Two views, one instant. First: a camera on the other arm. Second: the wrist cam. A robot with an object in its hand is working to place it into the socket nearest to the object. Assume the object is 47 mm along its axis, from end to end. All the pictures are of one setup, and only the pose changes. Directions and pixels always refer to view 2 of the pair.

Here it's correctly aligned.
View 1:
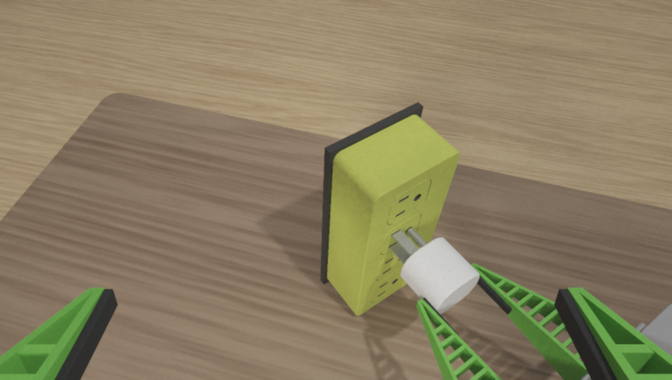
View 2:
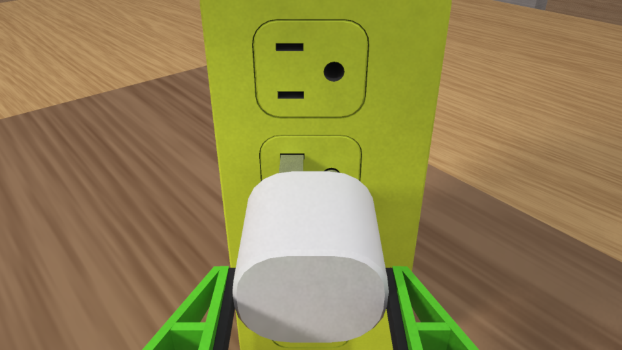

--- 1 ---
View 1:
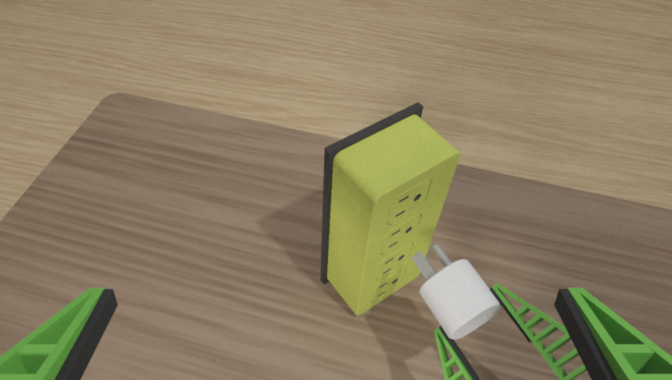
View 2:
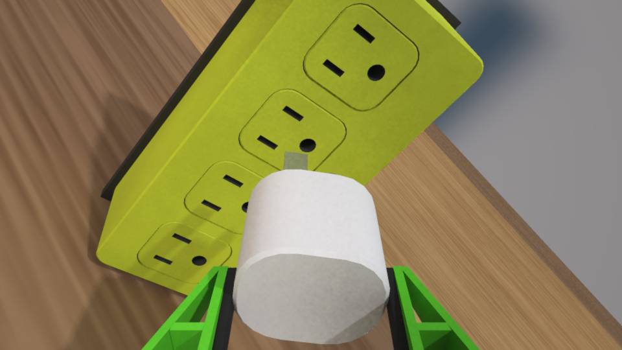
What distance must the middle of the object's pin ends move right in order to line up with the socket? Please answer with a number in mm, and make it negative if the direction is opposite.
-3.0

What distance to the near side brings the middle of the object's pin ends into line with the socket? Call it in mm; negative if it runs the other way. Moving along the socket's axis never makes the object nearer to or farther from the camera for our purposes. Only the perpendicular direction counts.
+2.7

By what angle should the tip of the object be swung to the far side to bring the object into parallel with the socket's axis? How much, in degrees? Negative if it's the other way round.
-6

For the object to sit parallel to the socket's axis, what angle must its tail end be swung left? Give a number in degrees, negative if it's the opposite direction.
-6
